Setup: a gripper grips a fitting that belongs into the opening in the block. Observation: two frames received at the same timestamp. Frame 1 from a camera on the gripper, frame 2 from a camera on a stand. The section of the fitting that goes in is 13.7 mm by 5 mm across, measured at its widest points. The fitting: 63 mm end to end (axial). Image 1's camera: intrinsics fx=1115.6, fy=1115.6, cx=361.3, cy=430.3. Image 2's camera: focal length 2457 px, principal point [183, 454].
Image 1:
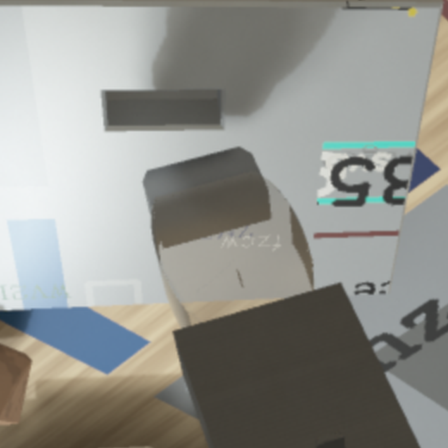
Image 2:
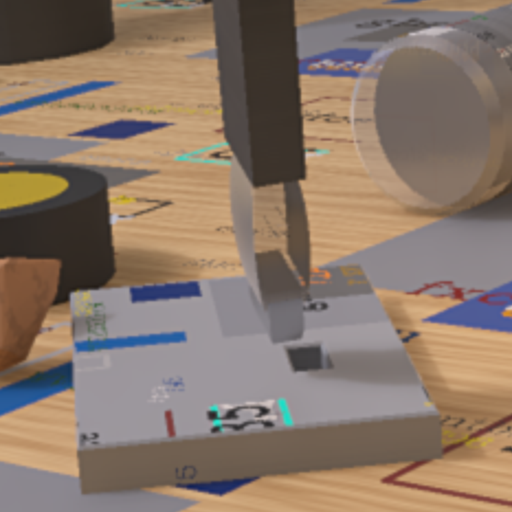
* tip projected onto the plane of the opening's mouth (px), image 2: [281, 365]
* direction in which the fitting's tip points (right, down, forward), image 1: [-0.35, -0.78, 0.52]
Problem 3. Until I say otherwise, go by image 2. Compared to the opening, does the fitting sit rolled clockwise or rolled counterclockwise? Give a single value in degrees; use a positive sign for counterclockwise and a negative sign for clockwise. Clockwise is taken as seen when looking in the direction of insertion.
7
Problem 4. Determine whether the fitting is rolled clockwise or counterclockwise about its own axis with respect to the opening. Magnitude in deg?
counterclockwise, 7°
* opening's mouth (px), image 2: [308, 356]
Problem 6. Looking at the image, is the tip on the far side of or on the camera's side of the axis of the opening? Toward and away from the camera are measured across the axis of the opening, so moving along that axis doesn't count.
camera's side
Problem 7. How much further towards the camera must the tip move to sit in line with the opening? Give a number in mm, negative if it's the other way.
-3.6
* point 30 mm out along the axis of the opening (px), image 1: [180, 288]
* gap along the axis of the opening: 6.2 mm
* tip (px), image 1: [195, 171]
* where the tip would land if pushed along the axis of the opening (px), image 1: [191, 138]
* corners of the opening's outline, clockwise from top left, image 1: [104, 93], [221, 92], [221, 126], [107, 128]
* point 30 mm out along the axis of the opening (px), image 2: [293, 156]
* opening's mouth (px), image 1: [164, 110]
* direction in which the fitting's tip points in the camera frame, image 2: [0.09, 0.86, 0.50]
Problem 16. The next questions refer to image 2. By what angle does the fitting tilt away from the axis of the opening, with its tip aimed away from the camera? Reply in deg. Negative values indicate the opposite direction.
12
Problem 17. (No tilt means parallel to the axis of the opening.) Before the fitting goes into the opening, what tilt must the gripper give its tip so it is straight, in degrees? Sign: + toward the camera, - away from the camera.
+12°
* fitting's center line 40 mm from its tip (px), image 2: [257, 65]
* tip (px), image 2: [277, 324]
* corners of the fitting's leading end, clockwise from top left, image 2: [254, 310], [282, 305], [301, 339], [272, 344]
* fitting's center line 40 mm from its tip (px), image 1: [301, 424]
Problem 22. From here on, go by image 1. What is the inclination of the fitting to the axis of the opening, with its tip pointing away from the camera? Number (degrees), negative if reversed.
-2
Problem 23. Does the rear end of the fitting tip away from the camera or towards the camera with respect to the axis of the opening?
away
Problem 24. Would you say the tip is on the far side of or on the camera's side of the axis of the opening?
far side
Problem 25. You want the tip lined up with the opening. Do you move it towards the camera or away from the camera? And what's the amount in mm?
towards, 4.5 mm
